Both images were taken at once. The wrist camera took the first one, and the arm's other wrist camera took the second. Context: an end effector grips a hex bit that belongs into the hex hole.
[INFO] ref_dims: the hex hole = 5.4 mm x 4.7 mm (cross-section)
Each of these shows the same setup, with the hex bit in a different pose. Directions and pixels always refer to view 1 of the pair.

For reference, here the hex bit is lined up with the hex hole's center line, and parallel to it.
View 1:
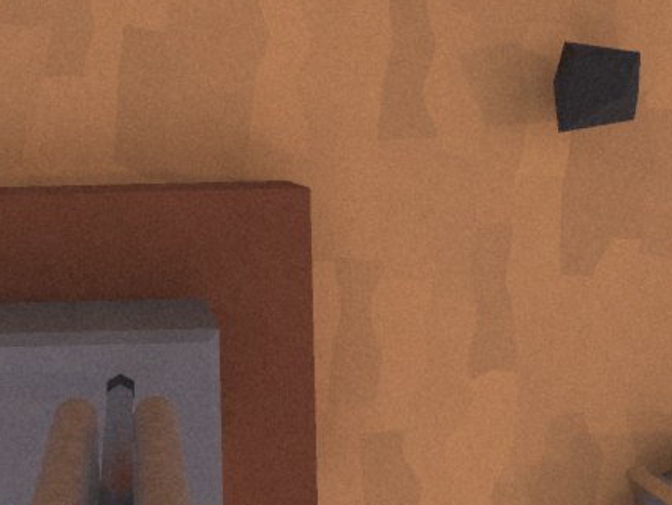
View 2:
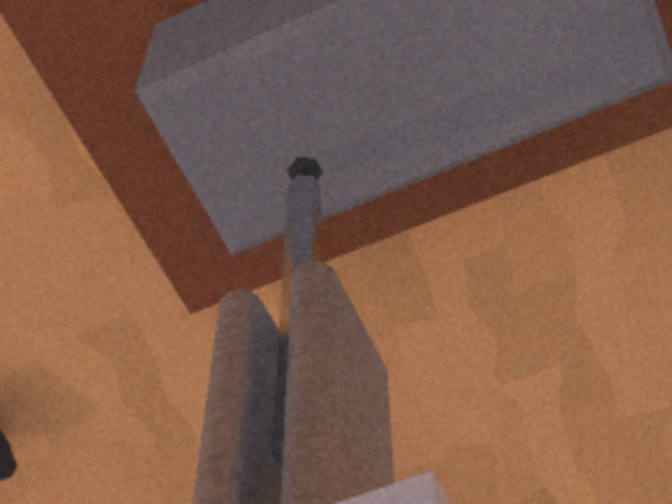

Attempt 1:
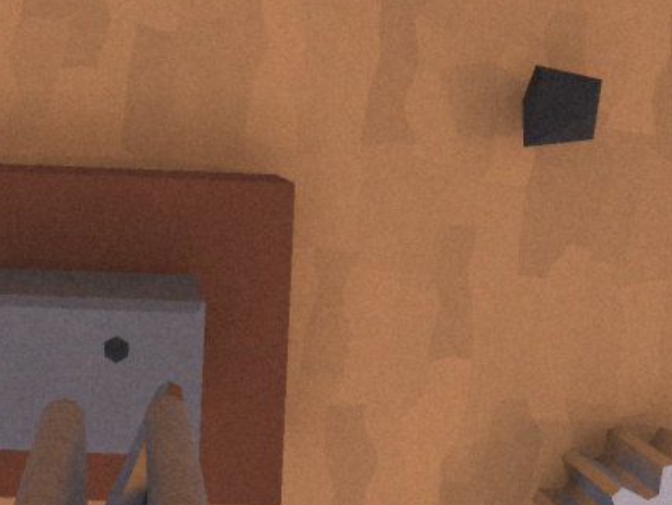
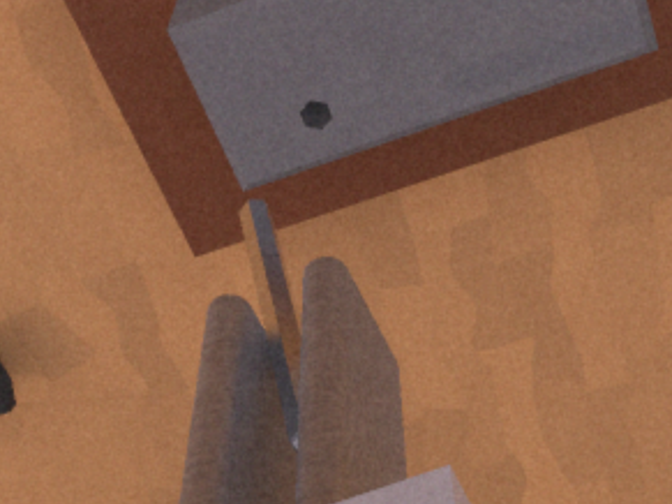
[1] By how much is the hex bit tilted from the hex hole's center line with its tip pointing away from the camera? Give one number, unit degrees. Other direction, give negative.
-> 0.9
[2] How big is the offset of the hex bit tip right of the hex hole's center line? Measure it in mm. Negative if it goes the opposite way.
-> 9.2
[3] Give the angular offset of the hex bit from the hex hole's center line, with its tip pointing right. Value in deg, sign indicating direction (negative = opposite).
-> 10.2
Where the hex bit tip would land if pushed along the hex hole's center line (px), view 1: (164, 348)
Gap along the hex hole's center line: 26.0 mm
